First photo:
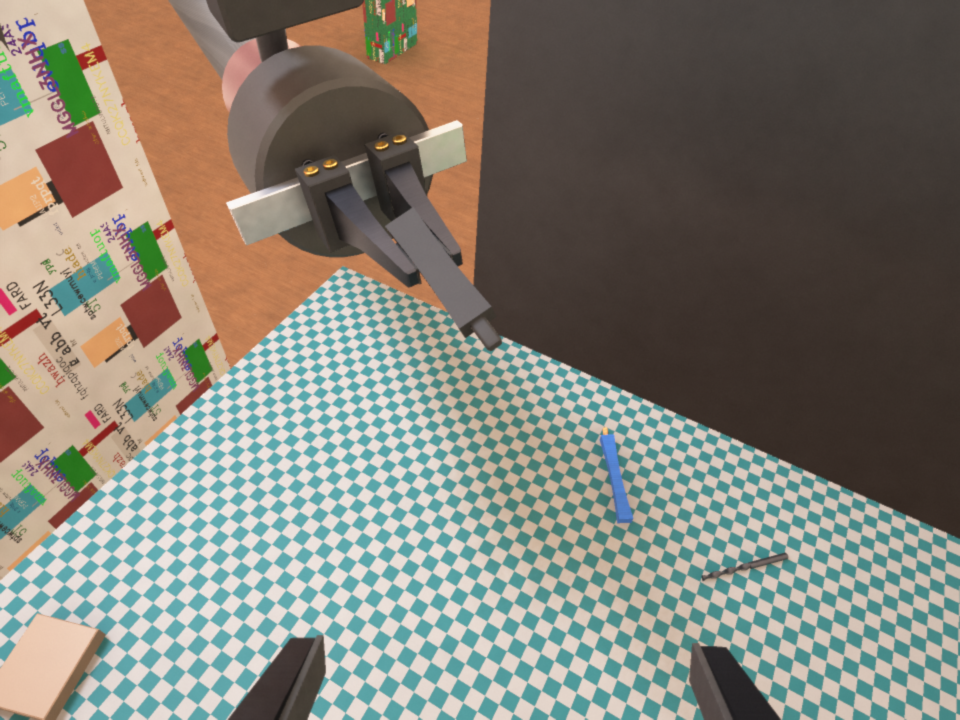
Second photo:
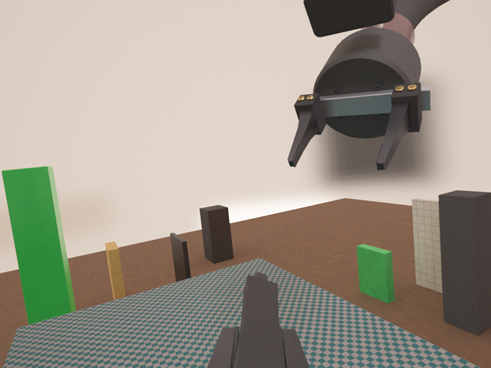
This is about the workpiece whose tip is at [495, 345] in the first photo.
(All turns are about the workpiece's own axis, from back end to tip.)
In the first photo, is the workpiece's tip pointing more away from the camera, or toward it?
toward
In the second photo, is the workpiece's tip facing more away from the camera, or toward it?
away
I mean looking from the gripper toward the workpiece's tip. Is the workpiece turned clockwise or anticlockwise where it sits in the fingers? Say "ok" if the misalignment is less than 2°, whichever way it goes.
clockwise
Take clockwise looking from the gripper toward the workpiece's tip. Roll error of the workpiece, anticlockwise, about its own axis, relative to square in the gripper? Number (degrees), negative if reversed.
-17
